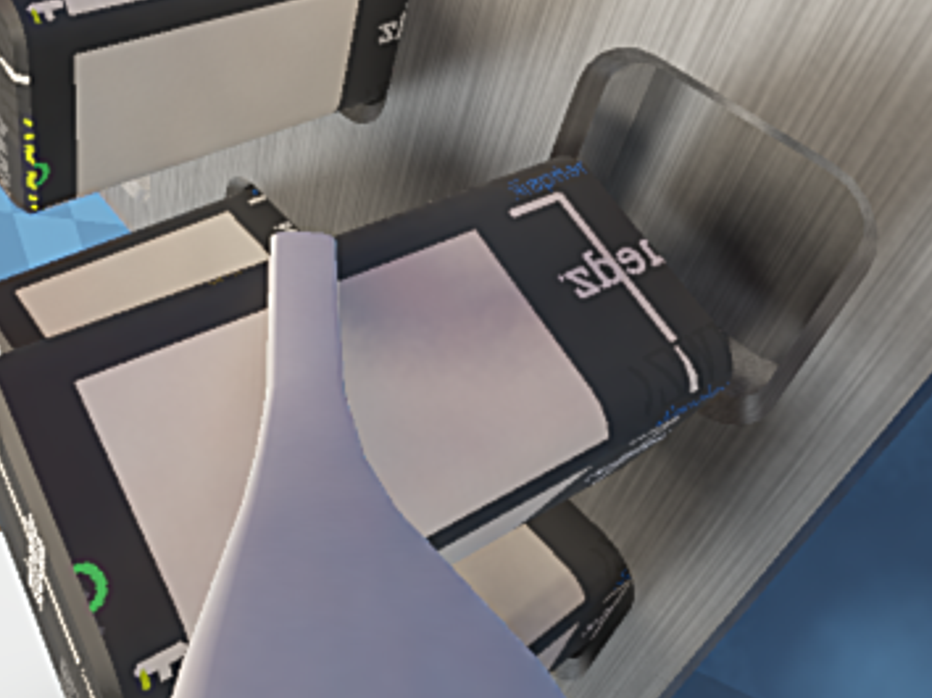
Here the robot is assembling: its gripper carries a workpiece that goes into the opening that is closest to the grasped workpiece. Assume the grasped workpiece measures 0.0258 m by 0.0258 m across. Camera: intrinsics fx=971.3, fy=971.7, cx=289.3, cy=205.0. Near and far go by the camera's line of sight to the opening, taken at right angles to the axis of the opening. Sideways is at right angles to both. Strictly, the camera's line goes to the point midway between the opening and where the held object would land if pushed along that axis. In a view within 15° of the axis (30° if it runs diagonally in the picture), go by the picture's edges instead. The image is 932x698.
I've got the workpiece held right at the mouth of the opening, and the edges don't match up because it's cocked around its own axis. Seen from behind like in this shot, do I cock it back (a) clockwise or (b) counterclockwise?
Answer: b
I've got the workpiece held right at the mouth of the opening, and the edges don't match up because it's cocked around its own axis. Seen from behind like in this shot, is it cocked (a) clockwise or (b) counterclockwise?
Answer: a
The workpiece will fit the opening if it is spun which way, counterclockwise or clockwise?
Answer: counterclockwise
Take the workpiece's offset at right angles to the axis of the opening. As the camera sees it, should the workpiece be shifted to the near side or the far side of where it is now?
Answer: the near side
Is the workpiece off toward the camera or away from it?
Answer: away
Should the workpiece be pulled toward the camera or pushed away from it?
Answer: pulled
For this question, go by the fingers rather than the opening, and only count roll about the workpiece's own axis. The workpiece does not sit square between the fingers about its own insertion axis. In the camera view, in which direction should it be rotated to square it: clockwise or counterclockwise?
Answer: Counterclockwise
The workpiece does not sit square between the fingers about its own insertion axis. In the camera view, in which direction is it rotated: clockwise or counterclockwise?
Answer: Clockwise
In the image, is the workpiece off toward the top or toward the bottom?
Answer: Bottom
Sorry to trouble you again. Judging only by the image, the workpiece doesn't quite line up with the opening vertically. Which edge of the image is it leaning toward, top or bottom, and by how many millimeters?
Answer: Bottom, 2.6 mm
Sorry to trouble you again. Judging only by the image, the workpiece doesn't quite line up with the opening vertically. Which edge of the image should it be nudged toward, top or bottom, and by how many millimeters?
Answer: Top, 2.6 mm
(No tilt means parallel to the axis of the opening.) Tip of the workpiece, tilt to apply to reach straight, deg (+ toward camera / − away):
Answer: -4°
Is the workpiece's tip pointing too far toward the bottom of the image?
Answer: Yes
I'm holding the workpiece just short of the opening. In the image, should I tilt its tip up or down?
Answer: Up
